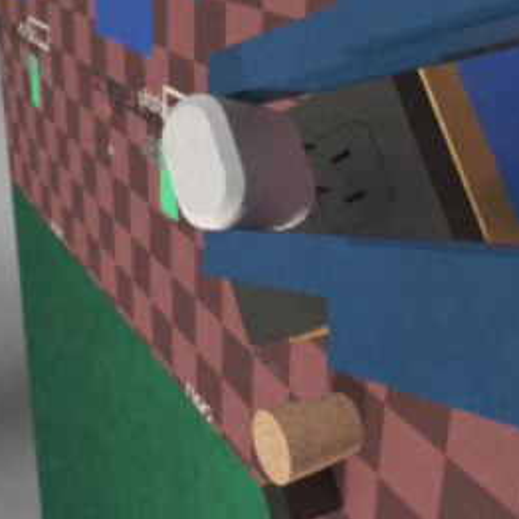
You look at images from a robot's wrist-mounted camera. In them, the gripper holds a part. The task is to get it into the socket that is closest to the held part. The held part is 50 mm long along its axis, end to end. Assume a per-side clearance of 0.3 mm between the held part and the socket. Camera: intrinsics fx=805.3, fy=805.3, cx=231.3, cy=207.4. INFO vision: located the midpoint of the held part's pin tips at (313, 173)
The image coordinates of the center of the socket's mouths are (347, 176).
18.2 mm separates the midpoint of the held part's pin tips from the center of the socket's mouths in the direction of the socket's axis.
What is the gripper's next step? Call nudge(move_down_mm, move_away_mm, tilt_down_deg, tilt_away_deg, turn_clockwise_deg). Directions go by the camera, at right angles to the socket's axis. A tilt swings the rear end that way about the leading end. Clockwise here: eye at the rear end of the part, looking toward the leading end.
nudge(0.0, -0.1, 0, 0, 0)

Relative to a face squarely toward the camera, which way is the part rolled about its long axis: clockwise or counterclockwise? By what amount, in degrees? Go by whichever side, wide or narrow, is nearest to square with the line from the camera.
counterclockwise, 29°

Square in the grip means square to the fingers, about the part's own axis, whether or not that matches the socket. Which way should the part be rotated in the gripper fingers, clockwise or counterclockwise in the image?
Clockwise

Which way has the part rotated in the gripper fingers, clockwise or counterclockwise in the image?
Counterclockwise
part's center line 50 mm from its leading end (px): (194, 160)
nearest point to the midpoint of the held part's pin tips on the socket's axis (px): (314, 173)
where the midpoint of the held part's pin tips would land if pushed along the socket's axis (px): (347, 176)
